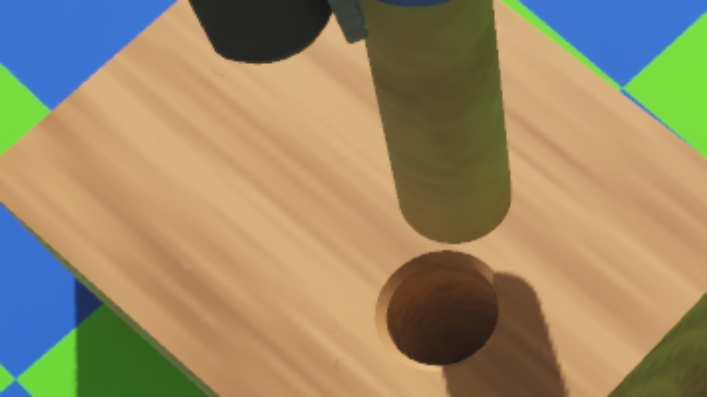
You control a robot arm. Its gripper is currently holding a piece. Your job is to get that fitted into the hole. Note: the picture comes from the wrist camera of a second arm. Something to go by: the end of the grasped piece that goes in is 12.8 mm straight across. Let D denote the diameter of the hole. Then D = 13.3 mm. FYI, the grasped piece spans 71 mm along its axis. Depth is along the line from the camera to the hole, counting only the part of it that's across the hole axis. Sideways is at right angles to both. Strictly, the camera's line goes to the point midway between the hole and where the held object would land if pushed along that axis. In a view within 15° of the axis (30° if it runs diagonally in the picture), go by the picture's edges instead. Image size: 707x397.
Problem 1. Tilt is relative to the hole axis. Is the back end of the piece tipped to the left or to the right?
right
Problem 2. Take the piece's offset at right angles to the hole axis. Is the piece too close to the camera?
No.
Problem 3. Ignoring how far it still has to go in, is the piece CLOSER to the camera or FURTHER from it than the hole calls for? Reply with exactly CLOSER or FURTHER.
FURTHER
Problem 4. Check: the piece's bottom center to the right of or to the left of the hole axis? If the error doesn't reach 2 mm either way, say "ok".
right
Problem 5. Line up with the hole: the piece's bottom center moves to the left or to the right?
left
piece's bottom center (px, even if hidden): [455, 199]
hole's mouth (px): [440, 309]
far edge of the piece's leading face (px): [436, 163]
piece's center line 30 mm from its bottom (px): [433, 56]
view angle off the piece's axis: 29°
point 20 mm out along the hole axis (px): [397, 238]
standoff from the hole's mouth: 8.9 mm
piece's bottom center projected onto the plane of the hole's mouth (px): [472, 232]
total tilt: 9°
